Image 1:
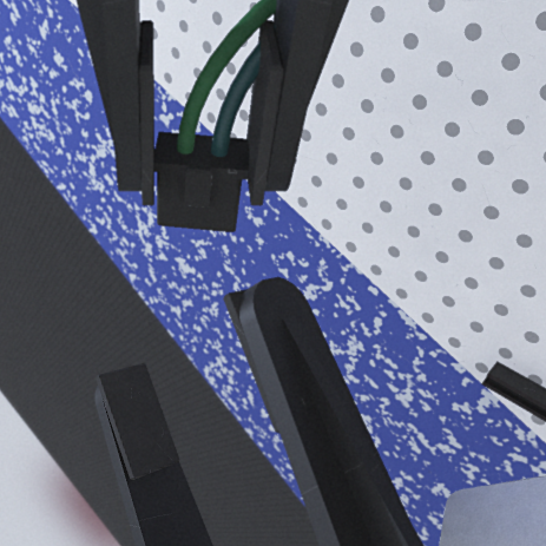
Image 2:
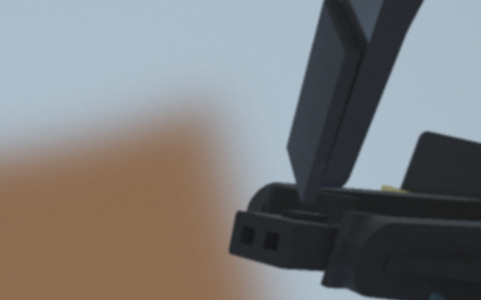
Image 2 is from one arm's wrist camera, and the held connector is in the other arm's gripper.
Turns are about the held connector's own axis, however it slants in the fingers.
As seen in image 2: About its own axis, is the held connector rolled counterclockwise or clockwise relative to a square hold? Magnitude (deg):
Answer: counterclockwise, 7.5 degrees
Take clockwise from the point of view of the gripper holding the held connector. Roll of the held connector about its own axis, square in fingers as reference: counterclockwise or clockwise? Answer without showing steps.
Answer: clockwise
